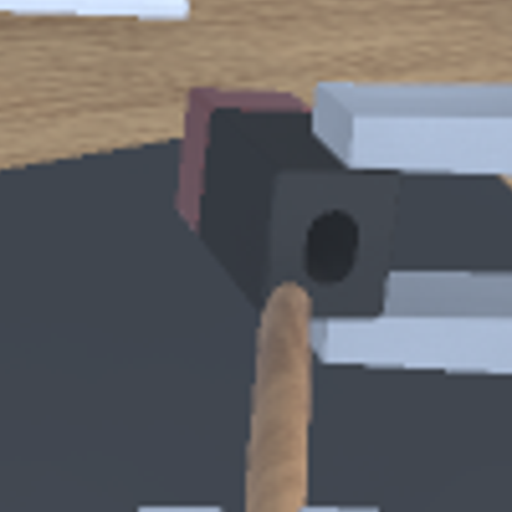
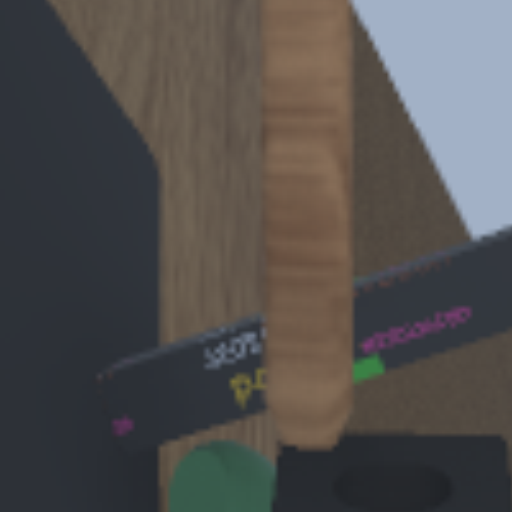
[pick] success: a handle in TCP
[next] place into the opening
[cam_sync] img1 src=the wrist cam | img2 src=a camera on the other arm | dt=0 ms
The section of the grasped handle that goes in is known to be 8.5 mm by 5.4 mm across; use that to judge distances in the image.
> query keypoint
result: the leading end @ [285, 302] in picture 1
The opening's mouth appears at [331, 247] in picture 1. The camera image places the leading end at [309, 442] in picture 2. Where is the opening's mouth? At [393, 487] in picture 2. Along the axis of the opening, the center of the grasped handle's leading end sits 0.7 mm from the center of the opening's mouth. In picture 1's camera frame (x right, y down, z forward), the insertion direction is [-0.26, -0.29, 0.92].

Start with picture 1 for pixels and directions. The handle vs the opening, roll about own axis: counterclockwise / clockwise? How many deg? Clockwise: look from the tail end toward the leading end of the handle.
18 deg clockwise

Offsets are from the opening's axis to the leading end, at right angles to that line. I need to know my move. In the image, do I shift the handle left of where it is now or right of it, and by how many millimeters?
Right of it, 6.8 mm

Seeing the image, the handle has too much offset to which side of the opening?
The left

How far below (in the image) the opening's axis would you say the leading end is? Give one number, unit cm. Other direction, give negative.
+0.72

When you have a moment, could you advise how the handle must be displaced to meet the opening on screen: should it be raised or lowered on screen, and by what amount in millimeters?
Raised, 7.2 mm

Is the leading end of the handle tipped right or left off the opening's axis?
right

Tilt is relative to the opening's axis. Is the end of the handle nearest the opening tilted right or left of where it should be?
right

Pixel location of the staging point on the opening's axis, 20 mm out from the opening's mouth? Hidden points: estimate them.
[381, 297]

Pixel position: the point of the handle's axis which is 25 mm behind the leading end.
[282, 370]

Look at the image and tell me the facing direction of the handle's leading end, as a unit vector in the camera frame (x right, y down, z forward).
[0.05, -0.28, 0.96]

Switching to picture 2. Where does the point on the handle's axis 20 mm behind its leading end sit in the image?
[307, 231]

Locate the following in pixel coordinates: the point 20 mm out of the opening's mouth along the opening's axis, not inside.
[395, 292]

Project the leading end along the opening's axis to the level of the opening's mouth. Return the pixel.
[309, 449]

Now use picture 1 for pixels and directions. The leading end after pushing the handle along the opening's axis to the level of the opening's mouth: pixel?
[283, 300]

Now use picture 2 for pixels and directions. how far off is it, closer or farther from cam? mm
farther, 6.3 mm

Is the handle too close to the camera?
No.
